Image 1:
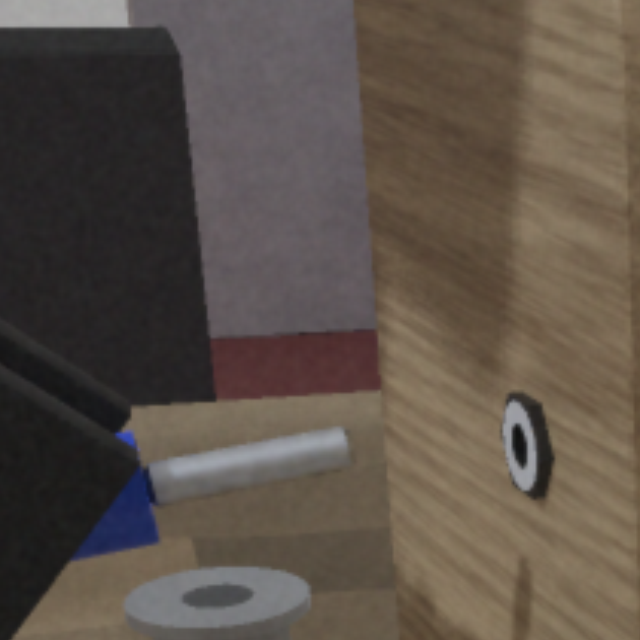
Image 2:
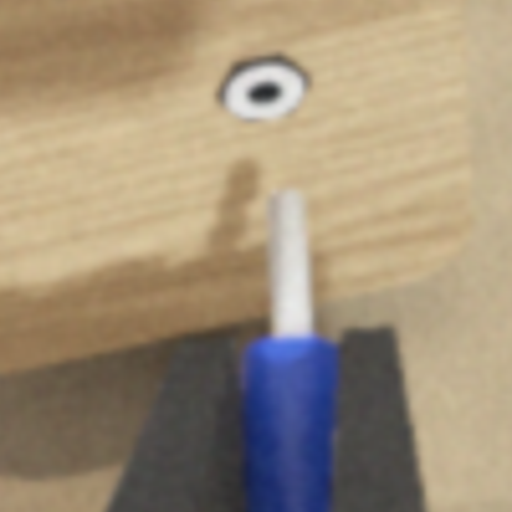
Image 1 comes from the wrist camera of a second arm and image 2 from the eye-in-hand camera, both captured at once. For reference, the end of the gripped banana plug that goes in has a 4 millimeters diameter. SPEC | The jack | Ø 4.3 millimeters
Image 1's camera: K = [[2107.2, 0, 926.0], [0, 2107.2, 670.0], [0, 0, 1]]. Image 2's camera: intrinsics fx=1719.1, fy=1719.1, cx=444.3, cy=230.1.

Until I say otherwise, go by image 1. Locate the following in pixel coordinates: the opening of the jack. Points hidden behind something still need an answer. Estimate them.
(520, 446)
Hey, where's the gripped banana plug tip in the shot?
(353, 446)
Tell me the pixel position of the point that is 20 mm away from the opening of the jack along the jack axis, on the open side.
(307, 473)
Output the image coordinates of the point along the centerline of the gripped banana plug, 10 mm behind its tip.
(239, 468)
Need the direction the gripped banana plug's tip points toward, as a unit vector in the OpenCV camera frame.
[0.93, -0.23, 0.30]
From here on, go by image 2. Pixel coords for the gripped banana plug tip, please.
(286, 196)
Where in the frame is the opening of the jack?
(264, 93)
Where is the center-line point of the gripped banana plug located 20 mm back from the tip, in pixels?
(293, 375)
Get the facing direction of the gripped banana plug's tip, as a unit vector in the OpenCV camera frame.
[-0.08, -0.88, 0.46]
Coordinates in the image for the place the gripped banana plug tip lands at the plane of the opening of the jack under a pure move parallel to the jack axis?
(259, 83)
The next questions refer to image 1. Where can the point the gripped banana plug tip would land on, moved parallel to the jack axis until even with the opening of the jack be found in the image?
(517, 426)
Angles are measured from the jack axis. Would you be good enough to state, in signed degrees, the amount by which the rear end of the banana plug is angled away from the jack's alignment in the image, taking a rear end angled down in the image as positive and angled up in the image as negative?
+4°
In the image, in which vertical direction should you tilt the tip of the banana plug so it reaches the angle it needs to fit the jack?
Down
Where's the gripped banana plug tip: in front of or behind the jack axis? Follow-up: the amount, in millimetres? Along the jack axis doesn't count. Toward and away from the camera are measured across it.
0.1 mm in front
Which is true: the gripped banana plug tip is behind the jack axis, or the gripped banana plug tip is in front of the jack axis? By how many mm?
0.1 mm in front
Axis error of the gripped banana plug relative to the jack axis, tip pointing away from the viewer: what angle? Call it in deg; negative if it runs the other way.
-11
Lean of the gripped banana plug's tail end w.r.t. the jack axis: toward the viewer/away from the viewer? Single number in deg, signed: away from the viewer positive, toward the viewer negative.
11
